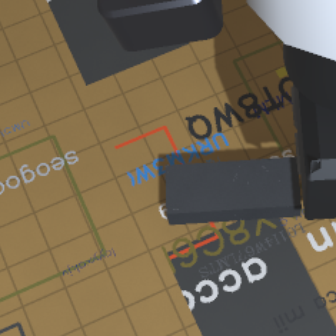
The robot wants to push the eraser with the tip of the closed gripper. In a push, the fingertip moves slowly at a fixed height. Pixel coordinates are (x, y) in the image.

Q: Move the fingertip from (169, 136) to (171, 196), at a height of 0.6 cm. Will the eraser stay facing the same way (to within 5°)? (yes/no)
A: no
